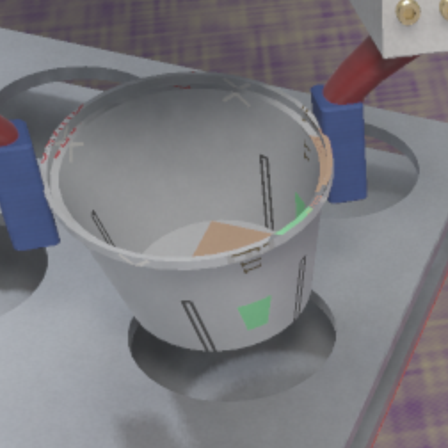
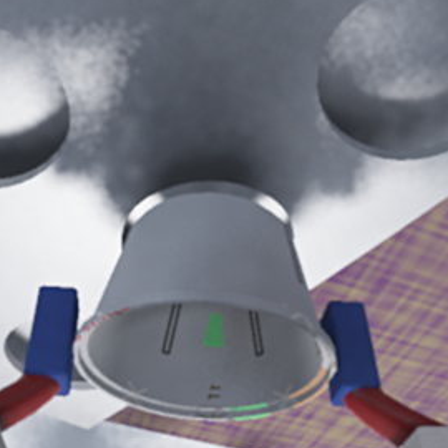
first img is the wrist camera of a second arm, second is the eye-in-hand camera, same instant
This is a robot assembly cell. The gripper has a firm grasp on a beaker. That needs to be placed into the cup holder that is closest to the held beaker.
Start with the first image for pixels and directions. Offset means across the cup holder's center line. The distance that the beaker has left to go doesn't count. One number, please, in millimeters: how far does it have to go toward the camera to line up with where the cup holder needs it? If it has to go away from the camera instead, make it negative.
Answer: +6.9 mm
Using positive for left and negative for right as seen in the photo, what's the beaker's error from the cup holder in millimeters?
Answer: +1.1 mm
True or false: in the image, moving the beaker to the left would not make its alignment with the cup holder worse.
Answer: False
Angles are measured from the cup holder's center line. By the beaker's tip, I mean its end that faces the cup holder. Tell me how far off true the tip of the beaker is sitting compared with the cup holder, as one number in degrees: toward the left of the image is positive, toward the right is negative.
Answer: -3°
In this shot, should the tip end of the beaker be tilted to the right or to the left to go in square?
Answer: It should be tilted to the left.
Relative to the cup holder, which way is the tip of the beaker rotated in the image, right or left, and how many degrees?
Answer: Right, 3 degrees
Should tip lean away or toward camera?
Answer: toward
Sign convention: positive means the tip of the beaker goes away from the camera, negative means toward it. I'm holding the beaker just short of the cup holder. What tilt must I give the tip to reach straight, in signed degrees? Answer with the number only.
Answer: -6
